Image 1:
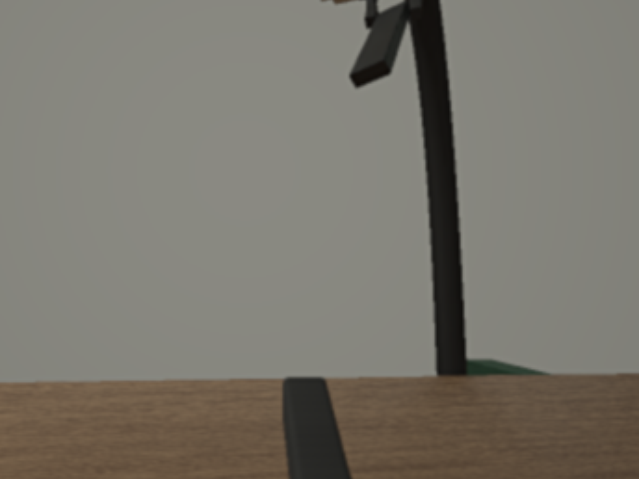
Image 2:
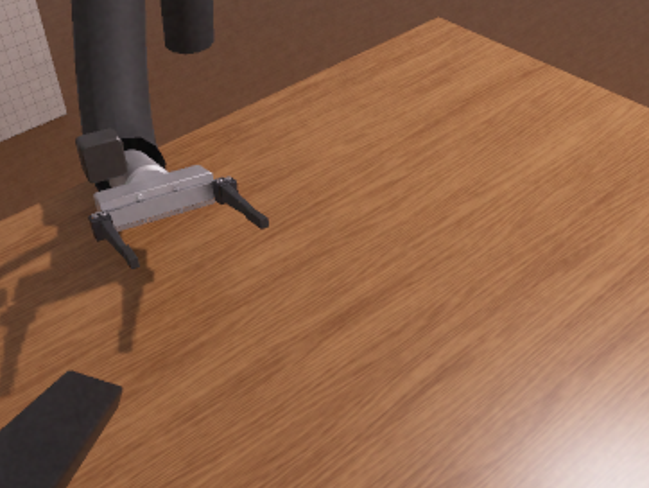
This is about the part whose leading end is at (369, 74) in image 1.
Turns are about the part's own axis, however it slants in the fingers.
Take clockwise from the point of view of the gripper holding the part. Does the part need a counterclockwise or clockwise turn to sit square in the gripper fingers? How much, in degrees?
16.8° counterclockwise

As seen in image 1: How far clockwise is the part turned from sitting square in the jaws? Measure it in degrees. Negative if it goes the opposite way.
-16.8

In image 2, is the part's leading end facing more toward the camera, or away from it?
away
